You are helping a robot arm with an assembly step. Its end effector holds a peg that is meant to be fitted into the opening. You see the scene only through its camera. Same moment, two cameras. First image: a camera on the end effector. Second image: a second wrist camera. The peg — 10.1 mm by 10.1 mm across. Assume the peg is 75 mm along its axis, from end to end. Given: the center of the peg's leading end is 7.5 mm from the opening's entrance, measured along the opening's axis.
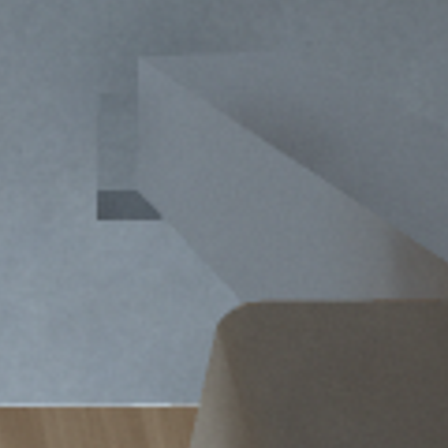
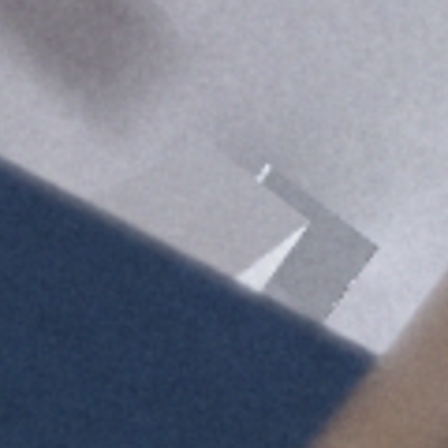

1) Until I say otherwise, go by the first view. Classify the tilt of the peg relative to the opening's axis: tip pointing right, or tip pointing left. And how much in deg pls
0°

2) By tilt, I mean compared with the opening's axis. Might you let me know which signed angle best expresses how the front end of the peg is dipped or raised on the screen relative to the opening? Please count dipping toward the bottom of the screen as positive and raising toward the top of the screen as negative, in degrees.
+4°

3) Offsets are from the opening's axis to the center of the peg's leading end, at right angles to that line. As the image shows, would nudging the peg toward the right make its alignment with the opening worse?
Yes

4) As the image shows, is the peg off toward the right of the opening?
Yes

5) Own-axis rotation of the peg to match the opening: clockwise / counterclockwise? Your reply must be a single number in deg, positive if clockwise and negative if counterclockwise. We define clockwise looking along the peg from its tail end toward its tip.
0

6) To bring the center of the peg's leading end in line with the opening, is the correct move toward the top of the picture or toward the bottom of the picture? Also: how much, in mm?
down, 4.9 mm

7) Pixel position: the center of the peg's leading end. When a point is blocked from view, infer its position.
(206, 121)

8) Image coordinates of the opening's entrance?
(165, 156)

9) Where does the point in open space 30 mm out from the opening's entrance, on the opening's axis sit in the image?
(278, 294)

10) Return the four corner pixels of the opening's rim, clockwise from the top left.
(98, 93), (236, 89), (231, 217), (96, 220)

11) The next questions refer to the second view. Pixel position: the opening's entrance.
(285, 256)

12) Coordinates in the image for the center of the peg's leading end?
(220, 230)

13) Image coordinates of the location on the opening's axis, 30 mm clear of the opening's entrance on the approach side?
(186, 373)

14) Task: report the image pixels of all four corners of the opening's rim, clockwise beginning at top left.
(266, 163), (379, 246), (303, 349), (195, 265)

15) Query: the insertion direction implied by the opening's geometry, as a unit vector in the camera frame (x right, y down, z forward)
[0.39, -0.07, 0.92]

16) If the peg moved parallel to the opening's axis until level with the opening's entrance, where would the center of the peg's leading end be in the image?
(244, 207)

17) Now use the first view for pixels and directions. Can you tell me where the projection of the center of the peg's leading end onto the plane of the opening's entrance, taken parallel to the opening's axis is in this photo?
(182, 97)

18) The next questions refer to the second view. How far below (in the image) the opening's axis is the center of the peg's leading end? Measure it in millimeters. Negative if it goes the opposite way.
-3.6

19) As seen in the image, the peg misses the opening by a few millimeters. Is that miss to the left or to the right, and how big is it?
To the left, 3.4 mm

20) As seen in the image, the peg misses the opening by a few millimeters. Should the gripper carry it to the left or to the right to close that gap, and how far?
To the right, 3.4 mm
